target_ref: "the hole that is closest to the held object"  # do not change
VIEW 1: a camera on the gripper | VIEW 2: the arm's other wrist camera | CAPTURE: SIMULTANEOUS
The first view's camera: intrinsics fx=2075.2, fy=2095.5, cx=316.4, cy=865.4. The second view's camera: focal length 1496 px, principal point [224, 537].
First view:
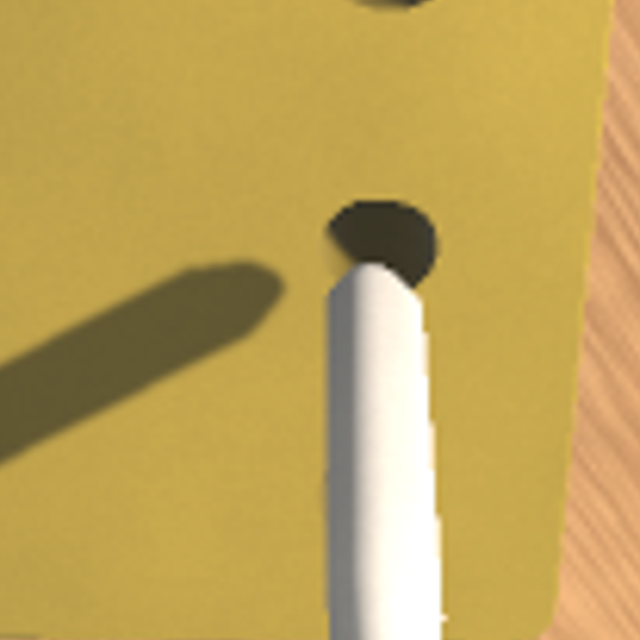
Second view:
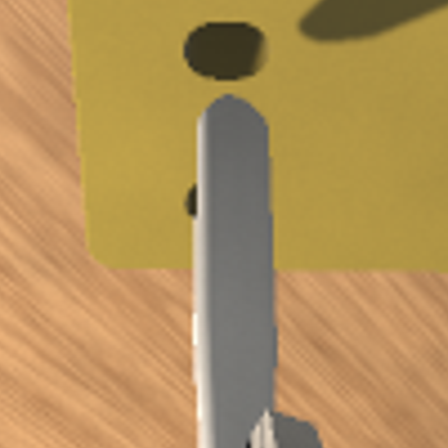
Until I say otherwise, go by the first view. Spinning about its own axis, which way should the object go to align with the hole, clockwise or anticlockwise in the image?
It should go anticlockwise.
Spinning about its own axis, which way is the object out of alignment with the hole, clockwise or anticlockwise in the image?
It's out clockwise.
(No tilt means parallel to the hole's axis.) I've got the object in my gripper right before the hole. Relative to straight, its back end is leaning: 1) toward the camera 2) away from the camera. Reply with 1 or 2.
2
